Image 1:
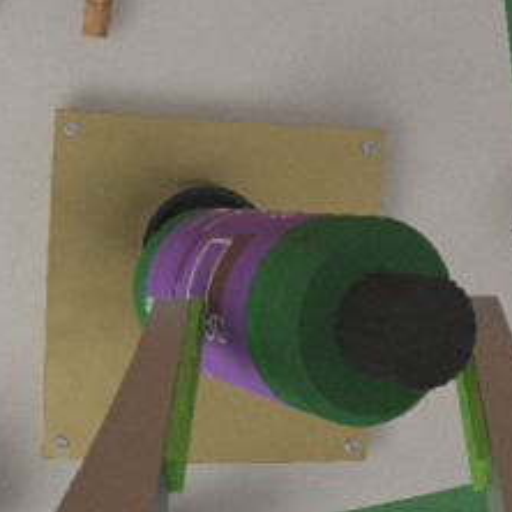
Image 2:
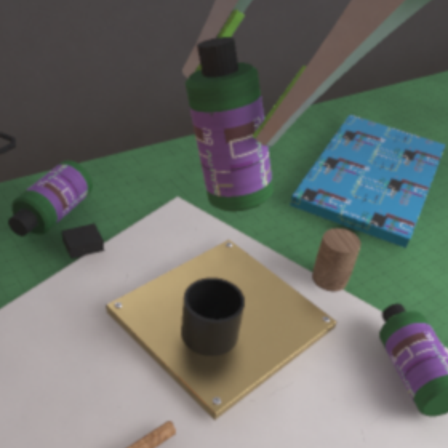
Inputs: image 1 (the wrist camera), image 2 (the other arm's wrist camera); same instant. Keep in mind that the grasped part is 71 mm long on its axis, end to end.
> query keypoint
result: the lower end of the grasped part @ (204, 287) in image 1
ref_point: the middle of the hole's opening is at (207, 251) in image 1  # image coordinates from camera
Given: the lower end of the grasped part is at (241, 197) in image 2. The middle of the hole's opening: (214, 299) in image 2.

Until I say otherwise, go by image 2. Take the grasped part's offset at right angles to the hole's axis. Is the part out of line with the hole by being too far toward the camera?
Yes

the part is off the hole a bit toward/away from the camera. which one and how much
toward, 9.7 mm

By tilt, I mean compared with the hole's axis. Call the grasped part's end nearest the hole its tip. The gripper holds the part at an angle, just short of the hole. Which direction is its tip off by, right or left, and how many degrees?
Right, 16 degrees

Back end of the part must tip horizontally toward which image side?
Right

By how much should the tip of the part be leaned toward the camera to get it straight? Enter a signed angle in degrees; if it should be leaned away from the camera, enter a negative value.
-8°

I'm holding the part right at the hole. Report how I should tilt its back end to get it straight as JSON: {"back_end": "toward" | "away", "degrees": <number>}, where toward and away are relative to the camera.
{"back_end": "toward", "degrees": 8}

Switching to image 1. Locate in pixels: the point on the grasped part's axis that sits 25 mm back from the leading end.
(265, 301)

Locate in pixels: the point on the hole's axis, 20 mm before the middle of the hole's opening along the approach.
(217, 261)

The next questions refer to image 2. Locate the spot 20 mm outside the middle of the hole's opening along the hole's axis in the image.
(217, 274)

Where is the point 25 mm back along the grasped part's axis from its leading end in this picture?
(233, 148)

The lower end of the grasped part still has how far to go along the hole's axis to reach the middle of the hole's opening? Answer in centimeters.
8.07 cm

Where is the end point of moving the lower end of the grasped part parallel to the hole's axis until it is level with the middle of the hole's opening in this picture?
(223, 312)

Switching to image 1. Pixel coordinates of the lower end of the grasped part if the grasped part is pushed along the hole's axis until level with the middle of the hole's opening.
(168, 237)
